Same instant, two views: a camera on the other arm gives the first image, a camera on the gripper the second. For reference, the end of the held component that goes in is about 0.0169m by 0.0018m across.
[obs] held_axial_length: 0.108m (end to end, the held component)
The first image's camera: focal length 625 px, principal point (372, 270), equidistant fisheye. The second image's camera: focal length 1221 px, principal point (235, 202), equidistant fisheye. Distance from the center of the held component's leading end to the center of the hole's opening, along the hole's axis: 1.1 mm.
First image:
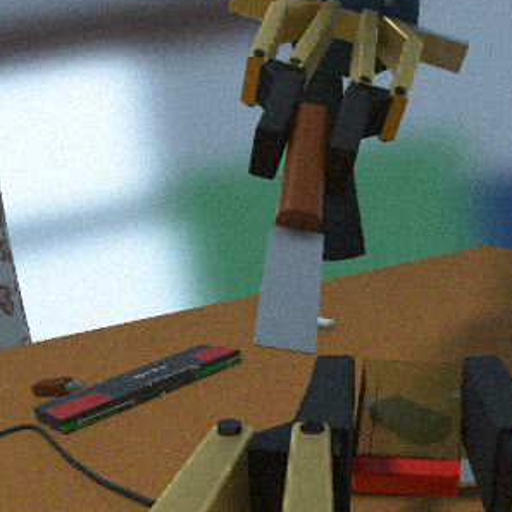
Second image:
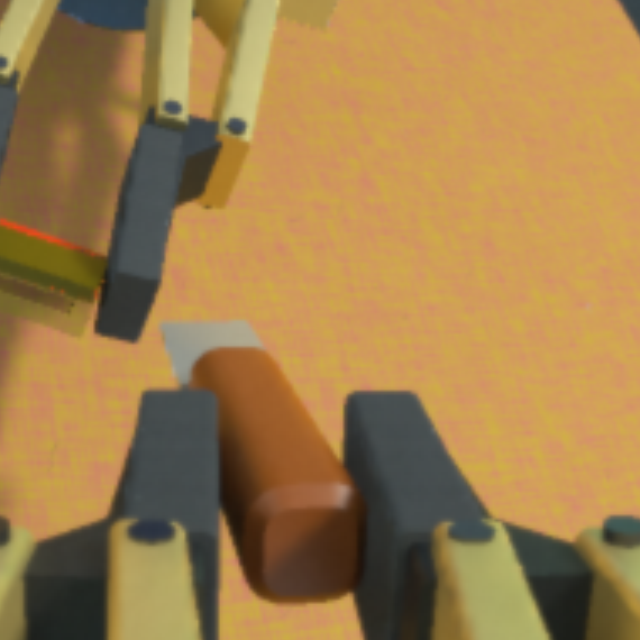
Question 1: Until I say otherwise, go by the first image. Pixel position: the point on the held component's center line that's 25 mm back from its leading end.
(291, 278)
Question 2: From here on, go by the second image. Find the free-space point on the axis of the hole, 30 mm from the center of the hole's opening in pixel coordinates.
(2, 332)
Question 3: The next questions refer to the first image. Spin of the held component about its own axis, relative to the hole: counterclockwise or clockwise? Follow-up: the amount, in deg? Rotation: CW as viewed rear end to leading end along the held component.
18° counterclockwise
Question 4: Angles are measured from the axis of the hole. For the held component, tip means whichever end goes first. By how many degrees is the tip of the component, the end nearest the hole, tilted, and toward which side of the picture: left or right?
6° to the right
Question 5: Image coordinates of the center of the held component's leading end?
(284, 349)
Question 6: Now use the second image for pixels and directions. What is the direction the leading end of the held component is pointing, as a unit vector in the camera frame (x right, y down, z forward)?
[-0.13, -0.14, 0.98]
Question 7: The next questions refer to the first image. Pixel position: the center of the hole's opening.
(413, 372)
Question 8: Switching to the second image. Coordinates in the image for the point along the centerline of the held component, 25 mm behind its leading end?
(218, 356)
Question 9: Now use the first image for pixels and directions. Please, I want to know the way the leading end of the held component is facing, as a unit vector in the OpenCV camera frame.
[0.00, 0.74, -0.67]
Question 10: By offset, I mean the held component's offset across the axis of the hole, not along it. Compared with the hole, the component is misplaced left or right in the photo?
Left
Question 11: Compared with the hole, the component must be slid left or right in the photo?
Right
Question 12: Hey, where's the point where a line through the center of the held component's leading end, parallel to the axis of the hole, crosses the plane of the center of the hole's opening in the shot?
(283, 352)
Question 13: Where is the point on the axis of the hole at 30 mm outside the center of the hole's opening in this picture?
(418, 289)
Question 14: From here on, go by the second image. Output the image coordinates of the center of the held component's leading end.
(202, 323)
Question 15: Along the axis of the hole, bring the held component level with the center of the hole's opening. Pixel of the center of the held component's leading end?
(202, 322)
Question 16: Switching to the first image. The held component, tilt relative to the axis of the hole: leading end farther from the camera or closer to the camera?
farther
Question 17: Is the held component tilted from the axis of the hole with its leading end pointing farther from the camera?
yes
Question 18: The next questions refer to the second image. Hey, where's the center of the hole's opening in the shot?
(27, 293)
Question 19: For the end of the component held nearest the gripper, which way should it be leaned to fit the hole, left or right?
left
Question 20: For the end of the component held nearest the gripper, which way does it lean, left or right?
right
